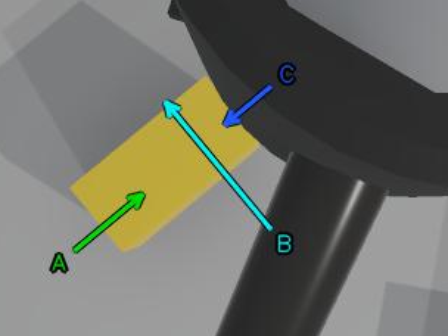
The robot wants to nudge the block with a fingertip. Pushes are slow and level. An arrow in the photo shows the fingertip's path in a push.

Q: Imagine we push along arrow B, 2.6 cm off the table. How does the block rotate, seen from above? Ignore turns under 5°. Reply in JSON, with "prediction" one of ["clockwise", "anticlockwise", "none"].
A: {"prediction": "anticlockwise"}
